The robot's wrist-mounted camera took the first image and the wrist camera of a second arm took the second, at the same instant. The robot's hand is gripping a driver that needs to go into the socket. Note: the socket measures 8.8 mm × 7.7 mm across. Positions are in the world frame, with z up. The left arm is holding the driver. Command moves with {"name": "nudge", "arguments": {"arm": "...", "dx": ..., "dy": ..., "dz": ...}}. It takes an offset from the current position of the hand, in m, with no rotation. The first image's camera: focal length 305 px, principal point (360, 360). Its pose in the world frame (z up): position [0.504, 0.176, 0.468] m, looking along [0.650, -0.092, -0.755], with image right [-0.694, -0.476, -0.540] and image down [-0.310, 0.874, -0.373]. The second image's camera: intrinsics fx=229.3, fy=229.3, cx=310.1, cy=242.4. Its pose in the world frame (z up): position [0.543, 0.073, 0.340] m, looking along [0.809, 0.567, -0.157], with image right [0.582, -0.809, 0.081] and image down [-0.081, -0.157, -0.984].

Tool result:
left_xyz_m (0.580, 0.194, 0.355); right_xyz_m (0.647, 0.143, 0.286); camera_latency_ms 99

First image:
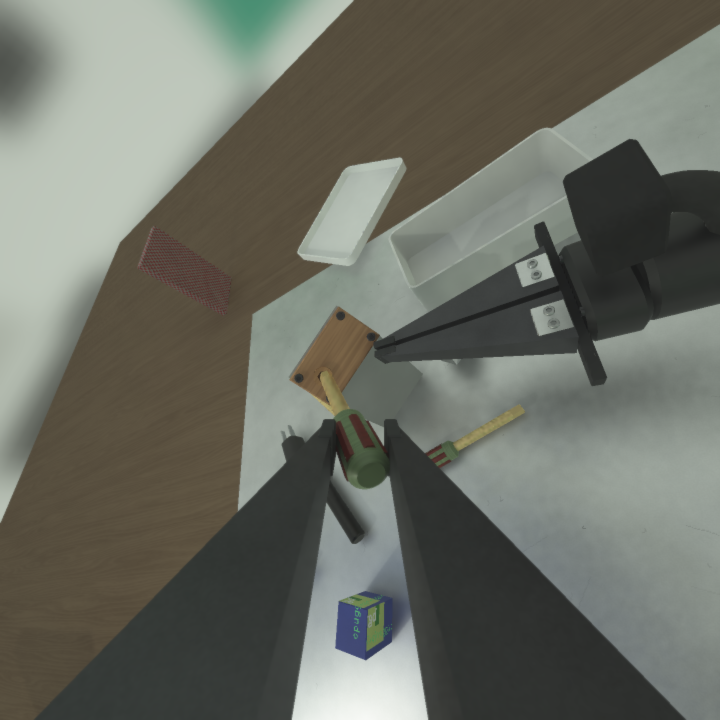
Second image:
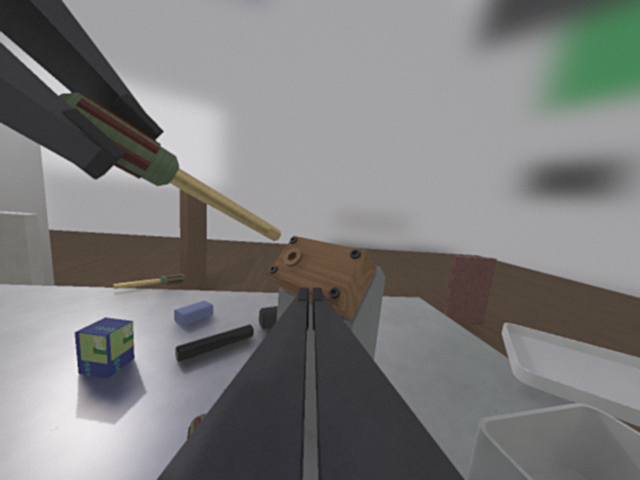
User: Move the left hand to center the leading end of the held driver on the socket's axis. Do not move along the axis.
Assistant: {"name": "nudge", "arguments": {"arm": "left", "dx": 0.000, "dy": 0.004, "dz": 0.000}}
